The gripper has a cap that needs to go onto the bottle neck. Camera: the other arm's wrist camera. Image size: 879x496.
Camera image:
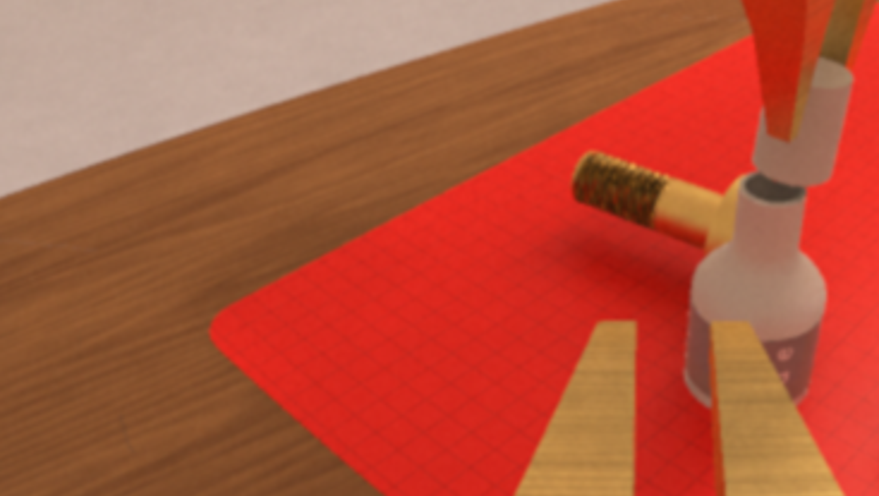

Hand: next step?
Swing the cap's back end 4 degrees left and 3 degrees closer to the camera, pivoting on its lower end. Shift the cap 0.0043 m left and 0.0036 m closer to the camera. Then guide it straight on.
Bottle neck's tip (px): [773, 187]
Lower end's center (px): [792, 166]
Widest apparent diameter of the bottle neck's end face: 68 px
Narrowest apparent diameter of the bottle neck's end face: 36 px
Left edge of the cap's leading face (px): [752, 159]
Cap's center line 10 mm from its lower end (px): [799, 133]
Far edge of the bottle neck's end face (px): [775, 169]
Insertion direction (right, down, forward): [-0.05, 0.86, 0.51]
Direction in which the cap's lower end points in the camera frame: [-0.12, 0.88, 0.46]
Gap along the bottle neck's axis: 0.0049 m
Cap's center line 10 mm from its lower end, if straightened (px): [796, 134]
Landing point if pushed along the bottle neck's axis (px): [789, 182]
